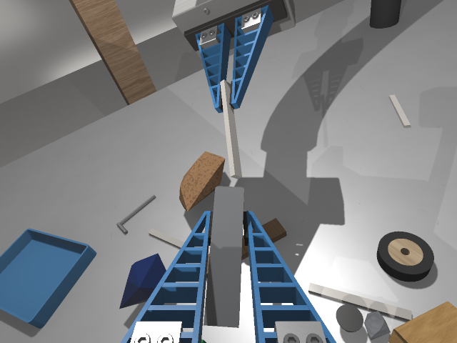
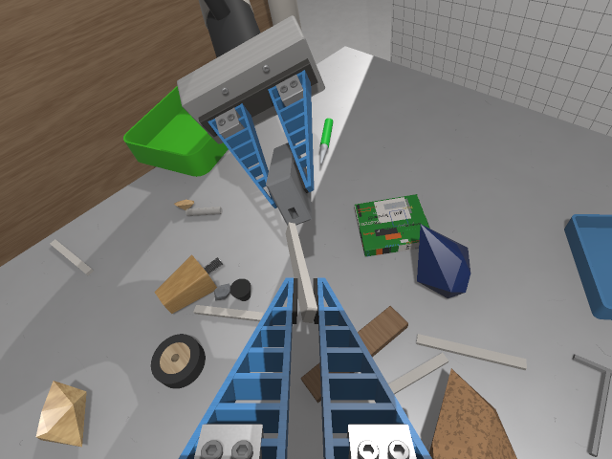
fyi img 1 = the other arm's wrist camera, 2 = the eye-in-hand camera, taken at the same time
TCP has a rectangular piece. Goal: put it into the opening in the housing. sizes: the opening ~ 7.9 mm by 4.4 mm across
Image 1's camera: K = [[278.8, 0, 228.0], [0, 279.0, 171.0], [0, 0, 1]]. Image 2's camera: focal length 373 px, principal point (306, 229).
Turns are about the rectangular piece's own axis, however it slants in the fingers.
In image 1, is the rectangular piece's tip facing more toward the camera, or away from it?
toward

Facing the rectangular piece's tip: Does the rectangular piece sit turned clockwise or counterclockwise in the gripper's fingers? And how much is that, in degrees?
counterclockwise, 15°
